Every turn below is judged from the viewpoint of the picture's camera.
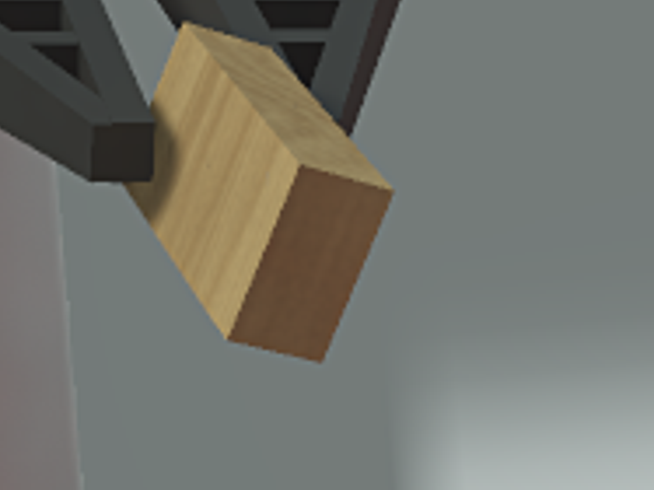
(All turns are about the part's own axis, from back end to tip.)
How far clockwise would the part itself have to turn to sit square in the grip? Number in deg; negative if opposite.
-19
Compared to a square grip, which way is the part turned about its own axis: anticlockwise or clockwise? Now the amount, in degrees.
19° clockwise
